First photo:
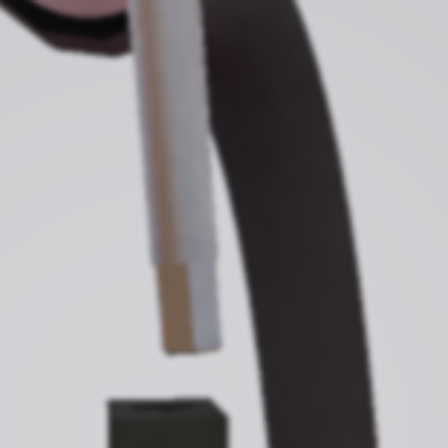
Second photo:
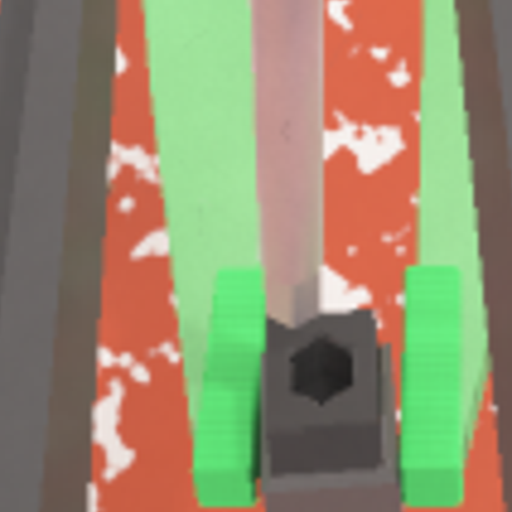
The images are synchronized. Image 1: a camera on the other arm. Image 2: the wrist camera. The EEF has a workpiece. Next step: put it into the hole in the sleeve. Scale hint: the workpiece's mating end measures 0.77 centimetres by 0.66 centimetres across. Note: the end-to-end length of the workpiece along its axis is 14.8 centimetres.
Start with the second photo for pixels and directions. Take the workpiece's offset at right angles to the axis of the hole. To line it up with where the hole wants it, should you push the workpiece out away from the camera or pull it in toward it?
Pull in
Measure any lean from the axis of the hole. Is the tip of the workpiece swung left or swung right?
It's swung left.
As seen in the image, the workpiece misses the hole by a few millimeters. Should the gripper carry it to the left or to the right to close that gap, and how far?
To the right, 2.2 mm
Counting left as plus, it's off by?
2.2 mm
